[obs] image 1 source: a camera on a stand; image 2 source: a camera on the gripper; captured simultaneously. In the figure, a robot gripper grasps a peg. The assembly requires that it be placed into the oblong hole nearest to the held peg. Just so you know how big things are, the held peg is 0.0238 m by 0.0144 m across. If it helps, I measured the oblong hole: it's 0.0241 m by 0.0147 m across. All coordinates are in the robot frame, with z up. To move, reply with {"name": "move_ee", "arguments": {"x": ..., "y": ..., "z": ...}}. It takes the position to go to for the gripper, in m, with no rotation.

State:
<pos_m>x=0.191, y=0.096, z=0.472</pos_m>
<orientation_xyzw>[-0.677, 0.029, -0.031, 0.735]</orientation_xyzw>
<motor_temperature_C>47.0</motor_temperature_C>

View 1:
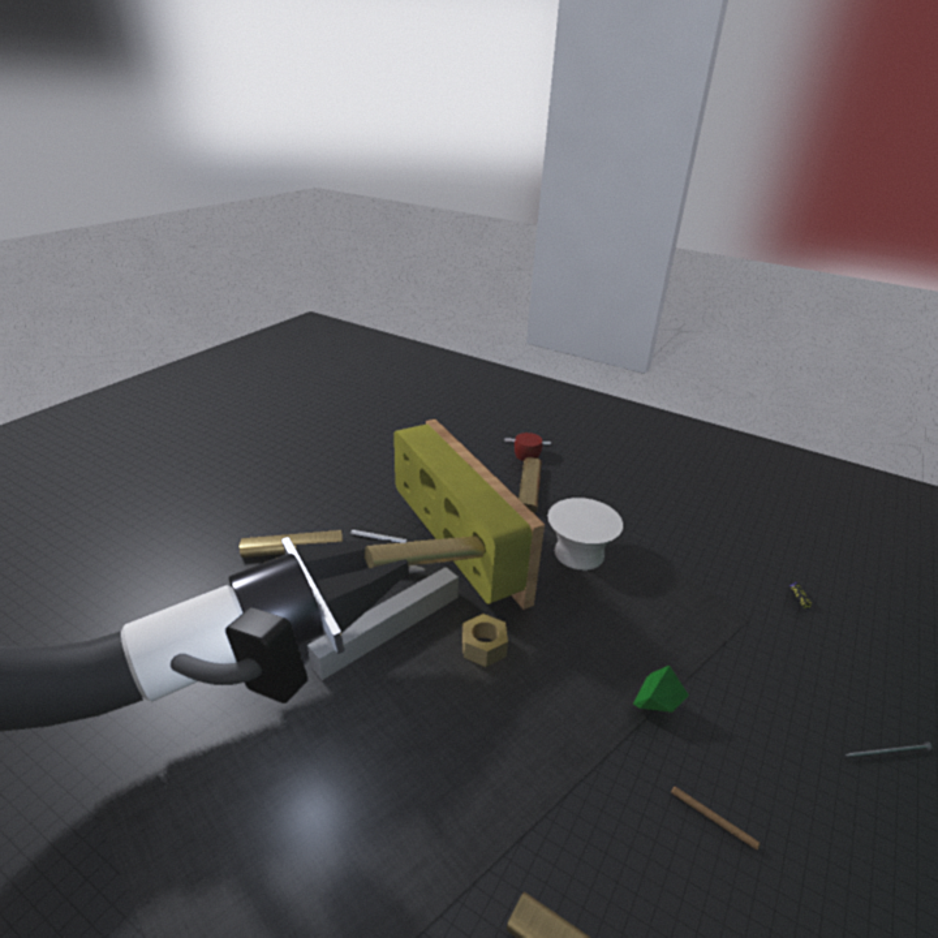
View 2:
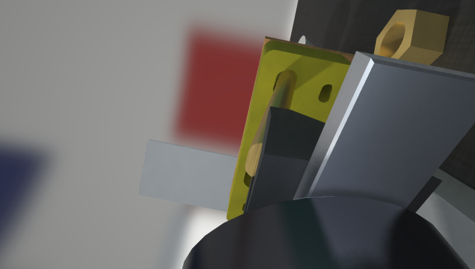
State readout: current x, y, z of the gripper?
x=0.191, y=0.096, z=0.472
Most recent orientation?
[-0.677, 0.029, -0.031, 0.735]
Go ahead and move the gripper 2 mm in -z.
{"name": "move_ee", "arguments": {"x": 0.191, "y": 0.096, "z": 0.470}}
